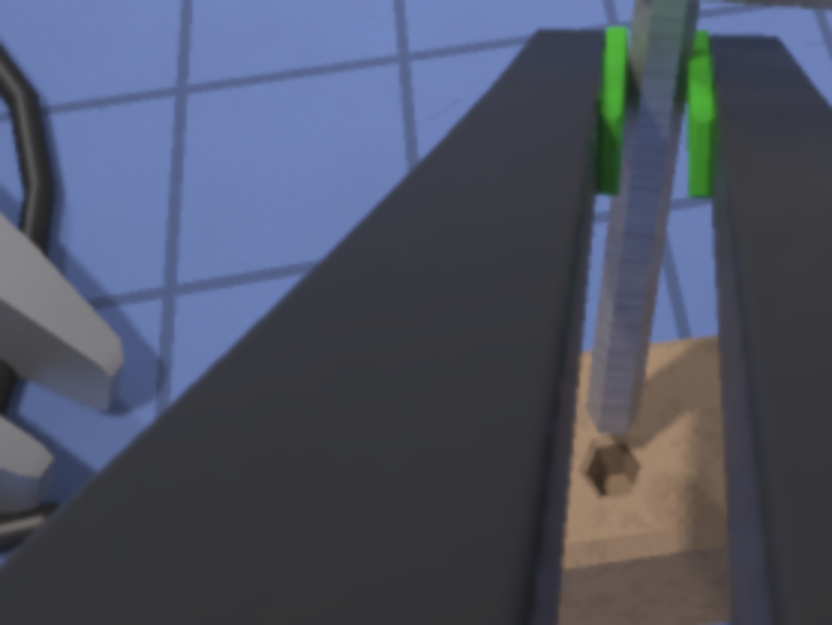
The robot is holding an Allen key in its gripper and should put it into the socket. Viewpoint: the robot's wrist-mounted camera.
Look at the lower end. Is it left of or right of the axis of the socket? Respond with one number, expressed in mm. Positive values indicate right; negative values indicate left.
-0.3
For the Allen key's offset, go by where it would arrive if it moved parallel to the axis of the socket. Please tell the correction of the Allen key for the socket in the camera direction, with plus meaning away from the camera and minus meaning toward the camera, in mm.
-3.0 mm
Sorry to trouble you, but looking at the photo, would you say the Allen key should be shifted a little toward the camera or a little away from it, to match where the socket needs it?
toward
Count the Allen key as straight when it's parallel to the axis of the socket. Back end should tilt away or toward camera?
toward
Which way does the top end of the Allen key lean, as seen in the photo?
Right
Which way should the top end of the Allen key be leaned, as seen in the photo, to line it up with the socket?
Left
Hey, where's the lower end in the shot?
(612, 412)
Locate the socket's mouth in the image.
(613, 466)
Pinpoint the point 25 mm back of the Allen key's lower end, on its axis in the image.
(630, 273)
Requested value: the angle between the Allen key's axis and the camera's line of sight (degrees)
31
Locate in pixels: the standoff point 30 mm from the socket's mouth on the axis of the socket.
(617, 311)
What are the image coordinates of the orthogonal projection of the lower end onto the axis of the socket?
(614, 439)
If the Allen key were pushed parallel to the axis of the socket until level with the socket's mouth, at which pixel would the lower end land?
(611, 439)
